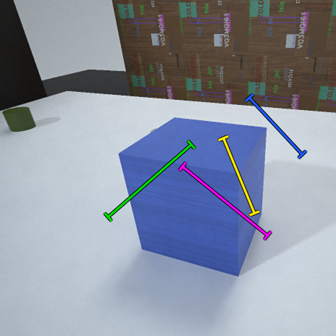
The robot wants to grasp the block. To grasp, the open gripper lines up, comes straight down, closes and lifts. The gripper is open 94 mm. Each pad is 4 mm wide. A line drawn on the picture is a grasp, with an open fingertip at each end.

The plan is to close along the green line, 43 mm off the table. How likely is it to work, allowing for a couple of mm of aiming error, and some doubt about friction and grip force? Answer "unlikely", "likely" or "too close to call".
likely
